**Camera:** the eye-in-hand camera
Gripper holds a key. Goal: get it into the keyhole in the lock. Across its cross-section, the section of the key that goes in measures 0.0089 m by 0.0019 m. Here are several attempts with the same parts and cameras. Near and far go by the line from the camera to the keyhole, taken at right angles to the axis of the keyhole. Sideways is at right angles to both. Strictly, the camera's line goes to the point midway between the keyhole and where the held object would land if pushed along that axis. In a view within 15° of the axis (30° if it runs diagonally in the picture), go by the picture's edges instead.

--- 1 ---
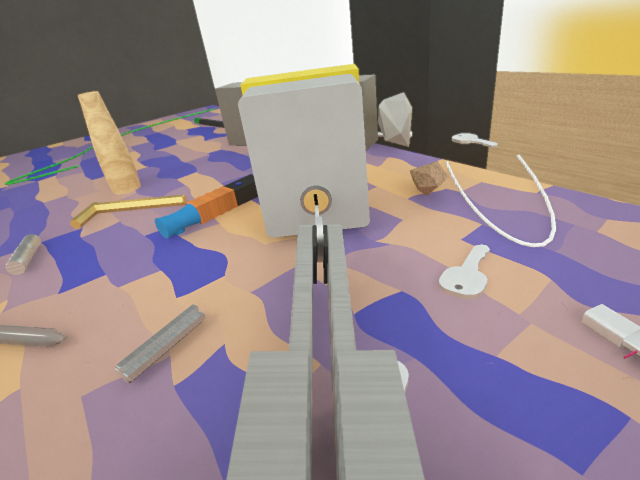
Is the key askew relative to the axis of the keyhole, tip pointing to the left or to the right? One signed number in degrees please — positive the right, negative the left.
-1
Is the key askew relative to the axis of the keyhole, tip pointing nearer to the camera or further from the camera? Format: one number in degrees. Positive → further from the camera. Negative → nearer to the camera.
1
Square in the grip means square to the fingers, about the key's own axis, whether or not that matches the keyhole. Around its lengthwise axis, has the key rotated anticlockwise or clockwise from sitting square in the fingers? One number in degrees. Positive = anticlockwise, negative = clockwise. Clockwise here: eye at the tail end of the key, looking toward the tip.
0
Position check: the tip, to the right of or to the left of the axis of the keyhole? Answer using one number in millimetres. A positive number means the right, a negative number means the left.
0.0
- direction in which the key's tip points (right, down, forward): [-0.05, -0.49, 0.87]
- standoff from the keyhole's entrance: 7.7 mm

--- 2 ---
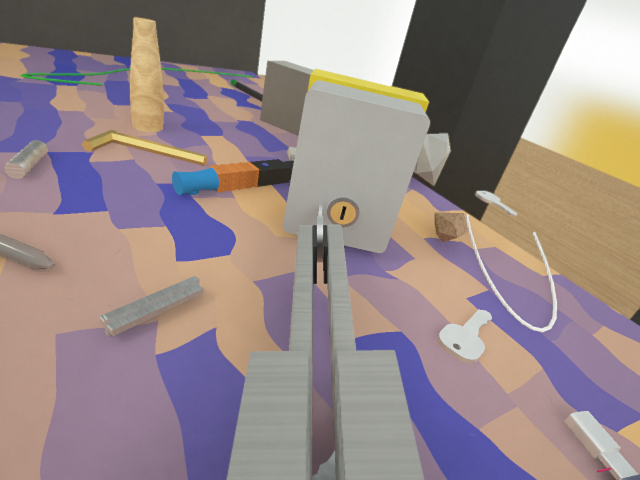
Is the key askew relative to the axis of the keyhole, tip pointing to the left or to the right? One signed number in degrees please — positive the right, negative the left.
-5
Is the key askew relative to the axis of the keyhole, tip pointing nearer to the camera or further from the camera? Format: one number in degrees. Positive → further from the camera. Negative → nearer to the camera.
1
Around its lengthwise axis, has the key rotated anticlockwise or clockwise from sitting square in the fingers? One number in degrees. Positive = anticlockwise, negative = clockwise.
0
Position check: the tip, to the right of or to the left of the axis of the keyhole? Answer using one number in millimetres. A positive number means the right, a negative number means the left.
-13.5
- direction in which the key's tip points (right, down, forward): [0.01, -0.50, 0.87]
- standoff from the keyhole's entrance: 1.4 mm

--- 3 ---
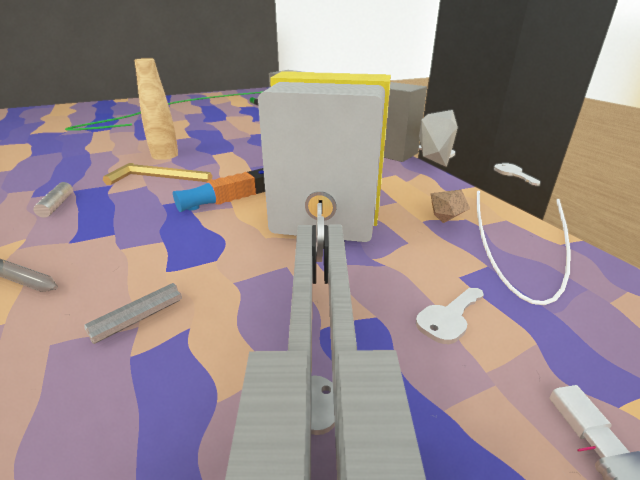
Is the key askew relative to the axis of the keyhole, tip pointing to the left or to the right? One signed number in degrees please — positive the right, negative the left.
-11
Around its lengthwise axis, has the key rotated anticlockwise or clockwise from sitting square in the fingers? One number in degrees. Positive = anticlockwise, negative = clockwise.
-3
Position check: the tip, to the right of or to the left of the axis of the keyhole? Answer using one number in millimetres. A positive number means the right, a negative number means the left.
-0.8
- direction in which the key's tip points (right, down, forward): [-0.01, -0.53, 0.85]
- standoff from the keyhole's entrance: 3.6 mm

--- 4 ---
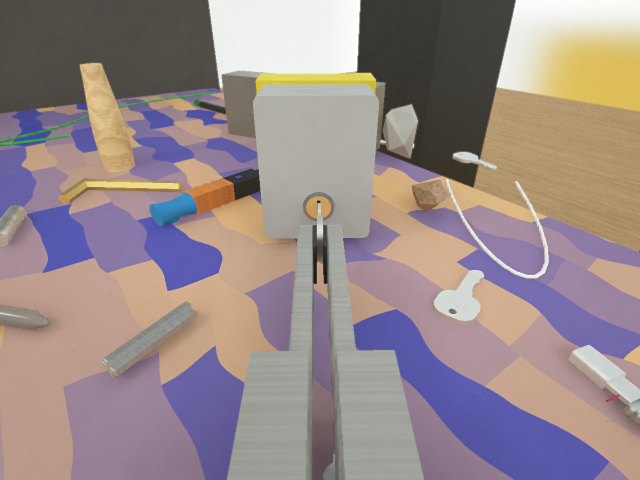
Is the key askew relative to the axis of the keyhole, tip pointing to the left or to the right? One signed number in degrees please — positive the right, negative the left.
0
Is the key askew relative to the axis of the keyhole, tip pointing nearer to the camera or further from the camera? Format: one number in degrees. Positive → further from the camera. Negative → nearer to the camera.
0
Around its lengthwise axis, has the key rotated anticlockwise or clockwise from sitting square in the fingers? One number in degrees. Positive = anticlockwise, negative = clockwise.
0
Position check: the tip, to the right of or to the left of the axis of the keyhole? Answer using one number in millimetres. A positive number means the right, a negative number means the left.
0.3
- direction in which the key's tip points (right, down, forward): [-0.01, -0.53, 0.85]
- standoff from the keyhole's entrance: 4.3 mm

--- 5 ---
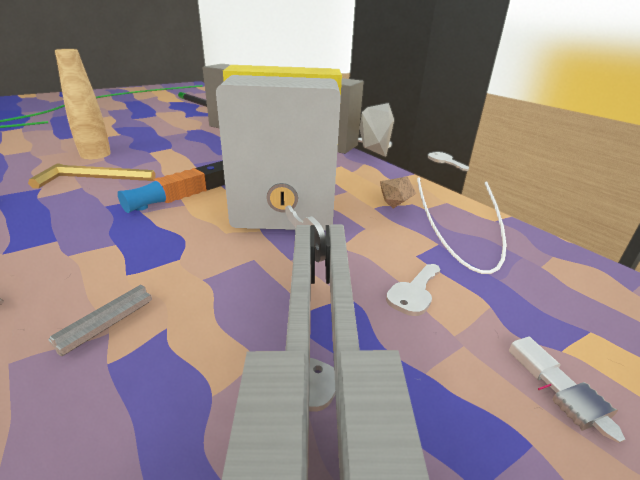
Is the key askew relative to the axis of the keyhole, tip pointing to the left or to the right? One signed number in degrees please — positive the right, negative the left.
-25
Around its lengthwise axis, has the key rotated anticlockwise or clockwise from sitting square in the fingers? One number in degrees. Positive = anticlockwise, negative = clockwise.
0
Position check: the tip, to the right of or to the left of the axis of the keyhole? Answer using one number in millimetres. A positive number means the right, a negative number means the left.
3.6
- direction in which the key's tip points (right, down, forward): [-0.44, -0.48, 0.76]
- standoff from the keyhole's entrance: 14.3 mm
